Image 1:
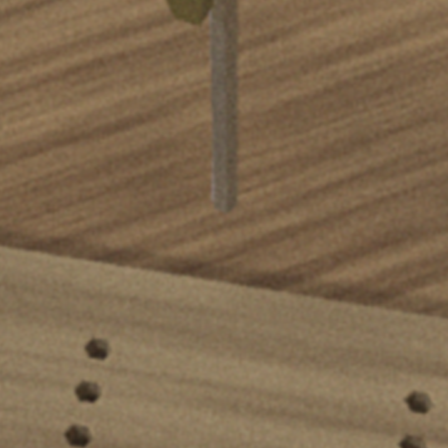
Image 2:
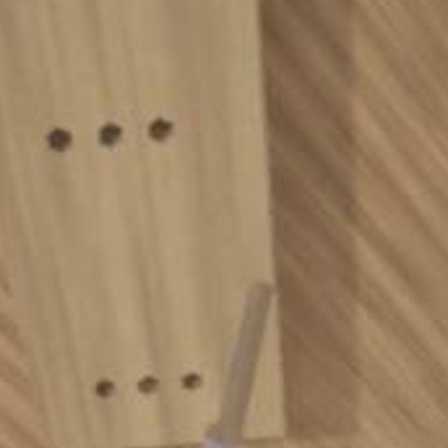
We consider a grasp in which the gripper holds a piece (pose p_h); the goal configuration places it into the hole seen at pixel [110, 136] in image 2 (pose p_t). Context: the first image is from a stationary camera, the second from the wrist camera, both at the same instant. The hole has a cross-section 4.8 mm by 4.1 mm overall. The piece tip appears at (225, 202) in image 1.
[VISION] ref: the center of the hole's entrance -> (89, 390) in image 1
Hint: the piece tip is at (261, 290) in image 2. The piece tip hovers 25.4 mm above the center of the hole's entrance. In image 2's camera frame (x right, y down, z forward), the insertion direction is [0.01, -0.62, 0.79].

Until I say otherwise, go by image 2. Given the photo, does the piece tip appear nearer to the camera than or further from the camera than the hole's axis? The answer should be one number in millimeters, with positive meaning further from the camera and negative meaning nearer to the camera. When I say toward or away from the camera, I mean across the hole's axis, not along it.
+14.4
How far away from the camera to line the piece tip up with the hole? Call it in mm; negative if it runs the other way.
-14.4
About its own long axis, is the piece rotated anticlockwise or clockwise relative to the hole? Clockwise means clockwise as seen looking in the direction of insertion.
Clockwise
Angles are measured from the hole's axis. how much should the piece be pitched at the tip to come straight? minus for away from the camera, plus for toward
+3°
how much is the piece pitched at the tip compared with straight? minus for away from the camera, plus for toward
-3°
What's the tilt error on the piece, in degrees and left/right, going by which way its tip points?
9° right
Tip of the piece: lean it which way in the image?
Left
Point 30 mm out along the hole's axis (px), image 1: (94, 286)
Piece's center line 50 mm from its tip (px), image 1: (222, 29)
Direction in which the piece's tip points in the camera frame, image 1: [0.12, 0.38, 0.92]
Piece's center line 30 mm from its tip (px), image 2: (237, 397)
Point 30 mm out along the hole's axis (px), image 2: (100, 224)
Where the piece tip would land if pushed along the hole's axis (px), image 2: (254, 212)
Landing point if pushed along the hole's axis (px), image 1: (213, 293)
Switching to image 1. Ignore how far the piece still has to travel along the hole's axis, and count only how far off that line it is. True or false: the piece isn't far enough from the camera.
False
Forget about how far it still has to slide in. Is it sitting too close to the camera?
No
